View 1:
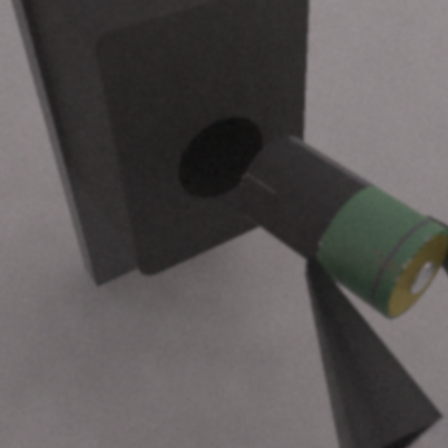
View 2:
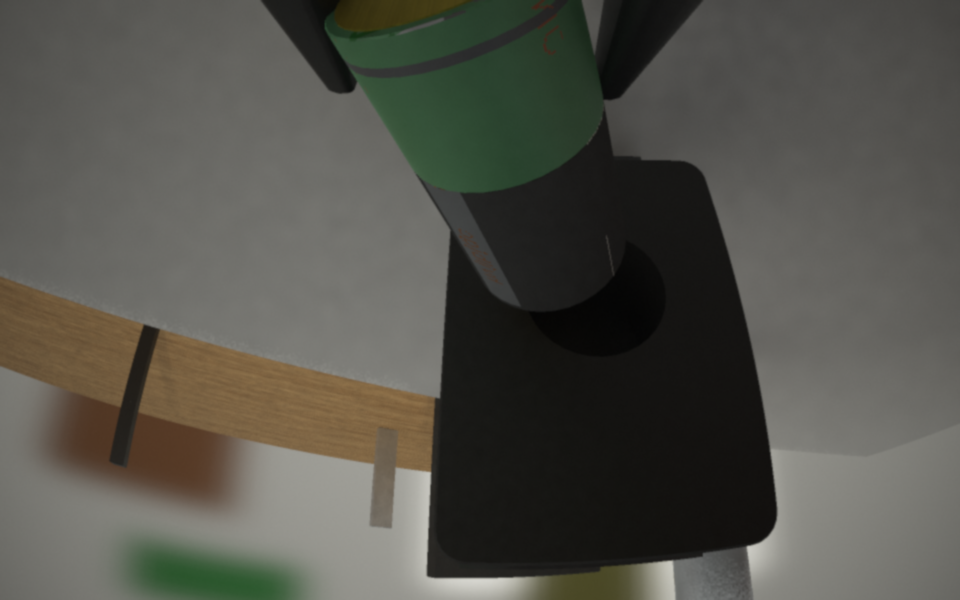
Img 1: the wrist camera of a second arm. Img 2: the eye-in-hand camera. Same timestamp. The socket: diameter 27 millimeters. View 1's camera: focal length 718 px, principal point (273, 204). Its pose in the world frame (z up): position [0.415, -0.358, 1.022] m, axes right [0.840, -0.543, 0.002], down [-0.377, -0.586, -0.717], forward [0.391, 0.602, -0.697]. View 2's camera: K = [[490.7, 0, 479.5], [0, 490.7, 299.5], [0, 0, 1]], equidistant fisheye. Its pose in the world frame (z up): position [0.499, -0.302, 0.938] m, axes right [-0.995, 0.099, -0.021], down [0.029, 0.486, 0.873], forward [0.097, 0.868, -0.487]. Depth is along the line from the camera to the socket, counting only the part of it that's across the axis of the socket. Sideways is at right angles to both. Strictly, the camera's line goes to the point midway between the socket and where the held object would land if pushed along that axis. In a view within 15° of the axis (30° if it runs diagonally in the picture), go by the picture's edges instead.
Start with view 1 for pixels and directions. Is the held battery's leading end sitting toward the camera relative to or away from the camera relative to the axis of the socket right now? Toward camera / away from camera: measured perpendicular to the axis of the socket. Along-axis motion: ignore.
Away

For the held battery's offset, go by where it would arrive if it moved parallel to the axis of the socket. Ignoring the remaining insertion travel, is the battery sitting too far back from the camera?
Yes.

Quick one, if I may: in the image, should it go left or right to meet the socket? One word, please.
left

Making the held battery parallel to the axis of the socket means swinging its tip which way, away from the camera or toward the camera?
Away

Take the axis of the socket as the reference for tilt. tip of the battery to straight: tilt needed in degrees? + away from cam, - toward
+7°

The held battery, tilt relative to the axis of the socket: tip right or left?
Left

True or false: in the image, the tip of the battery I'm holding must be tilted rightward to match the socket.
True
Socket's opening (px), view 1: (221, 158)
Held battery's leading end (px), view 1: (271, 176)
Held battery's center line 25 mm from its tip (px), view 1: (340, 223)
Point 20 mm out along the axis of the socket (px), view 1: (260, 200)
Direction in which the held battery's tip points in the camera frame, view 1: [-0.72, -0.50, 0.49]
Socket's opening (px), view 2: (596, 289)
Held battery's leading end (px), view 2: (549, 244)
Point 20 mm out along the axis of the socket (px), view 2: (609, 223)
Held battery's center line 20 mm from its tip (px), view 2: (518, 162)
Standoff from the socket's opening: 11.4 mm
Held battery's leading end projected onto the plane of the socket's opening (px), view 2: (548, 279)
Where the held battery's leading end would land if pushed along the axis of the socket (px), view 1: (249, 154)

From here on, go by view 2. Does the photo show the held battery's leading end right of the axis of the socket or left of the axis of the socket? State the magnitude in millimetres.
9.3 mm left

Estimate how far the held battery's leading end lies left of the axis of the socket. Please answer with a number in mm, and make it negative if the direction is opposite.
9.3
